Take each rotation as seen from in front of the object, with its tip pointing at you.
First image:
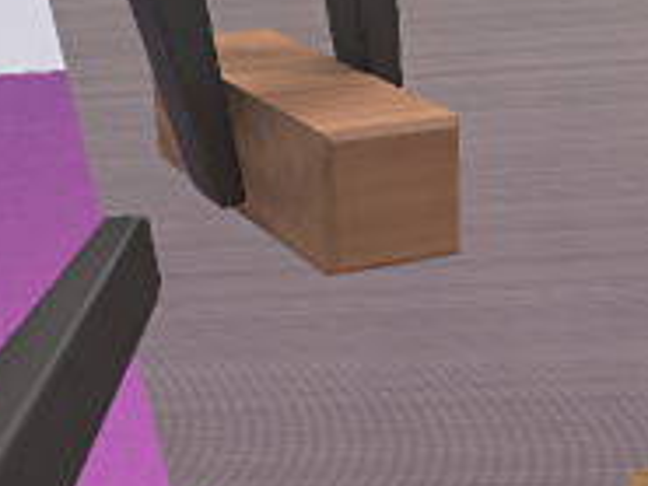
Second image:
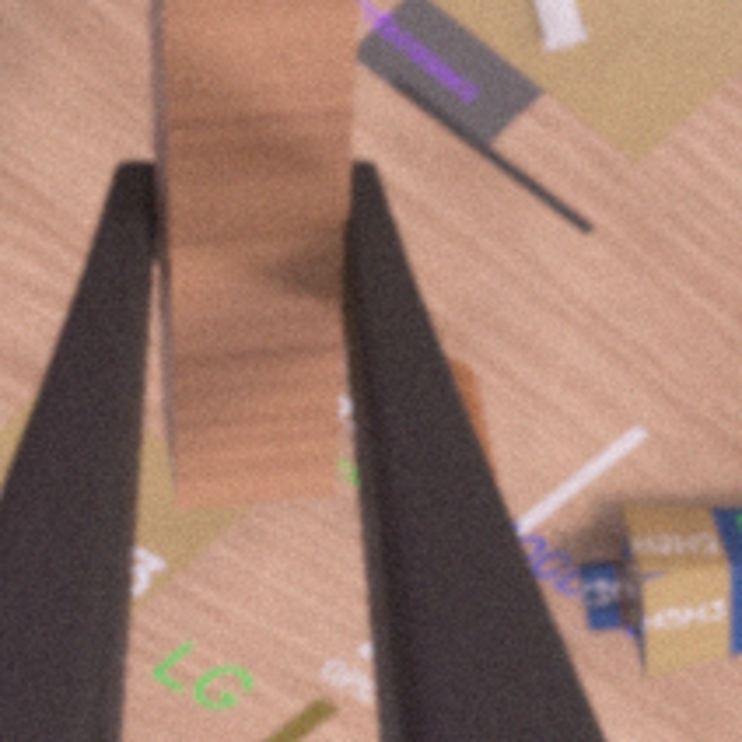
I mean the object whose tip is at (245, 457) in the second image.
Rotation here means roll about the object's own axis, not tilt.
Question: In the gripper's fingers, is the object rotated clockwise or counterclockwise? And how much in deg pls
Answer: 7.8° clockwise
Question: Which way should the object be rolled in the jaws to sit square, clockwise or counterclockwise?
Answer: counterclockwise
